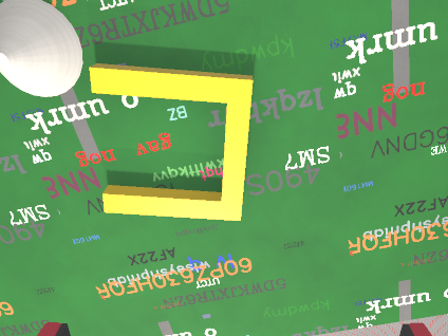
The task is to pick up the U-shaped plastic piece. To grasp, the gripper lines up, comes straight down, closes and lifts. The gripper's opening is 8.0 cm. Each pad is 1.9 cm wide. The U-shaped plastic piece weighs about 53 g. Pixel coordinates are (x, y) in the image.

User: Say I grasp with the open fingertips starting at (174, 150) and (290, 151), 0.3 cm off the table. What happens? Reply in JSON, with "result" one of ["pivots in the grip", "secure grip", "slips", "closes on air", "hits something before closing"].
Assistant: {"result": "secure grip"}
